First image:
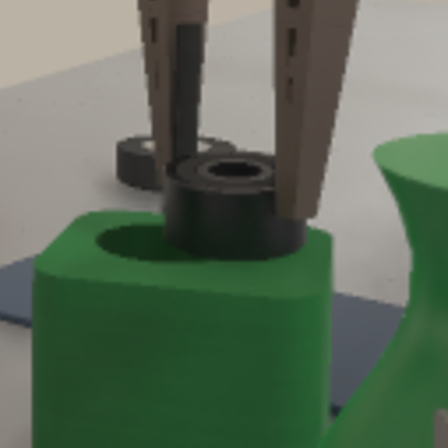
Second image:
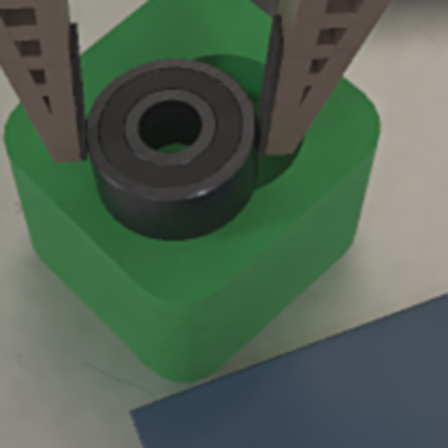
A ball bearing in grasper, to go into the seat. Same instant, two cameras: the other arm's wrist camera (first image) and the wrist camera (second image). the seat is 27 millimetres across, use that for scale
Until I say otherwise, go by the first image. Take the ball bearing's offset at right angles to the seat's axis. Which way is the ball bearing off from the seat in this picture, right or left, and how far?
Right, 12.3 mm

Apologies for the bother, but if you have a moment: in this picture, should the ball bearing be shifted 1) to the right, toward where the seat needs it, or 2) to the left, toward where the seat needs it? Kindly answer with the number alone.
2

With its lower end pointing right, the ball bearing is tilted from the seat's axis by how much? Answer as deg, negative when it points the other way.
1.2

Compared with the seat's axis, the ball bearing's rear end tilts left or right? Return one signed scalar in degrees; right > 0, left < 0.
-1.2

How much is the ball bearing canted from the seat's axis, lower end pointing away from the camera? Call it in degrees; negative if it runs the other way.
5.0

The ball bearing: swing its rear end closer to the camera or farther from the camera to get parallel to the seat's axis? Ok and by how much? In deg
farther, 5.0°
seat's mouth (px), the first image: [167, 242]
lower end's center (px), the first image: [234, 235]
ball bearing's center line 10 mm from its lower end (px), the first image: [234, 183]
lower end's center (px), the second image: [176, 170]
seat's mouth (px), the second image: [222, 122]
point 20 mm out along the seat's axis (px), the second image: [224, 55]
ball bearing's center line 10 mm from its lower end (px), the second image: [171, 135]
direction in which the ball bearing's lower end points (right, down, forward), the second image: [0.14, 0.53, 0.84]
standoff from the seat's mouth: 1.9 mm
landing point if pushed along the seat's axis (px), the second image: [176, 175]
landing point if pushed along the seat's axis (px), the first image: [234, 245]

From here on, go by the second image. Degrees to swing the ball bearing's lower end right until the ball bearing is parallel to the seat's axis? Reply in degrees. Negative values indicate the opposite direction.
-3.3

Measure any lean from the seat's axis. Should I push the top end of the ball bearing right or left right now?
Right
